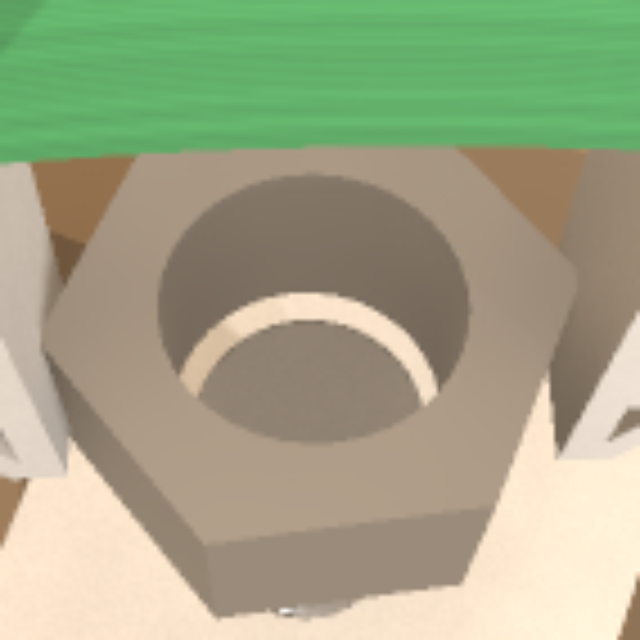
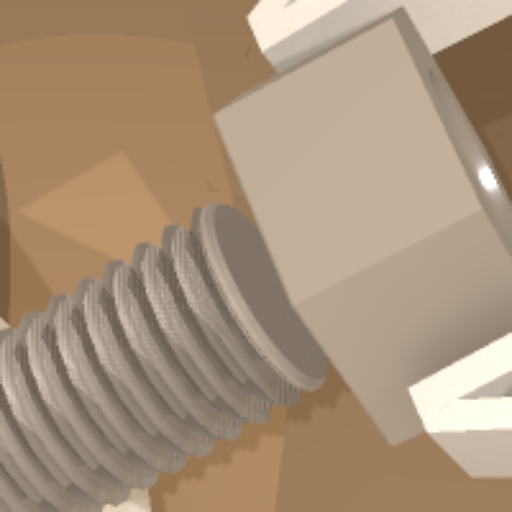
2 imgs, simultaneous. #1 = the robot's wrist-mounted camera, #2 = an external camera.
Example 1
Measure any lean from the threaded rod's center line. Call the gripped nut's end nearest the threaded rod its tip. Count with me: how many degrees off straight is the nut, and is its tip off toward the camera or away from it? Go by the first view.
6 degrees, toward the camera.
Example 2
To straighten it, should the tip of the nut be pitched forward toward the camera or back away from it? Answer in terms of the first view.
The tip should be pitched back away from the camera.
